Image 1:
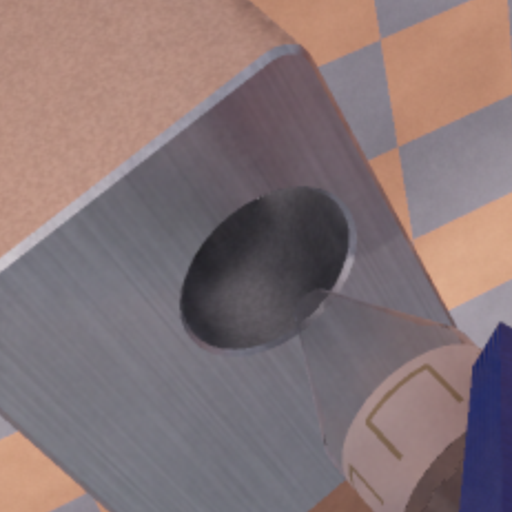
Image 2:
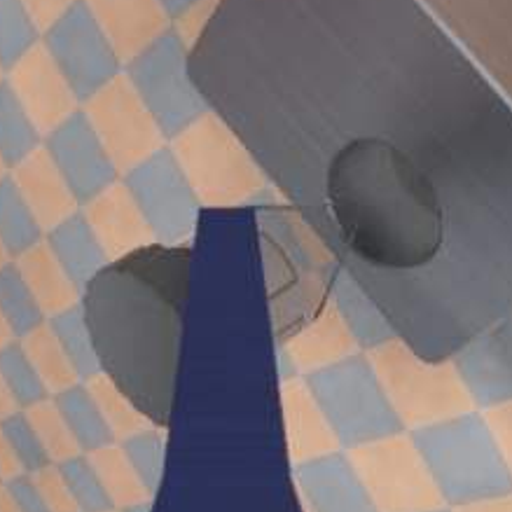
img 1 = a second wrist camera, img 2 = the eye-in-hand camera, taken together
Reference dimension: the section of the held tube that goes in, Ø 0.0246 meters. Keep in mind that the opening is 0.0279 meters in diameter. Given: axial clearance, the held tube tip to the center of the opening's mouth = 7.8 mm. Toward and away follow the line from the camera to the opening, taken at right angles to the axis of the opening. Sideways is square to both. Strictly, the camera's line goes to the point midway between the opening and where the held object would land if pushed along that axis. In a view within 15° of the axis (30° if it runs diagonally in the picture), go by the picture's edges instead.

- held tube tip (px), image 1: (312, 306)
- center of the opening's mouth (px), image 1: (271, 274)
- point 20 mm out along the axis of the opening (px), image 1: (347, 354)
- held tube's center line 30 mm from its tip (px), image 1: (435, 436)
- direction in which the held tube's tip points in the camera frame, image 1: [-0.60, -0.55, 0.58]
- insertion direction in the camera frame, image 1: [-0.60, -0.55, 0.58]
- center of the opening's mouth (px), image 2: (380, 206)
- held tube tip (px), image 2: (346, 217)
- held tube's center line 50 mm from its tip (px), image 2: (162, 341)
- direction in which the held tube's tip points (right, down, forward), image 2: [0.68, -0.42, 0.60]
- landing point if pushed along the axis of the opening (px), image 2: (370, 201)
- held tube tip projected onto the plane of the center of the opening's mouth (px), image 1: (283, 276)

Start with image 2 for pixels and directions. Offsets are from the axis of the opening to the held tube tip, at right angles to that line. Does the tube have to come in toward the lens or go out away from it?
in

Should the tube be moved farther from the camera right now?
No

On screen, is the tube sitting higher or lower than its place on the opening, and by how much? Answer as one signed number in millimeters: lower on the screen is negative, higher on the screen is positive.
+2.0 mm

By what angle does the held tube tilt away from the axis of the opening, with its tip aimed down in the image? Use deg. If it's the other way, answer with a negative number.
0
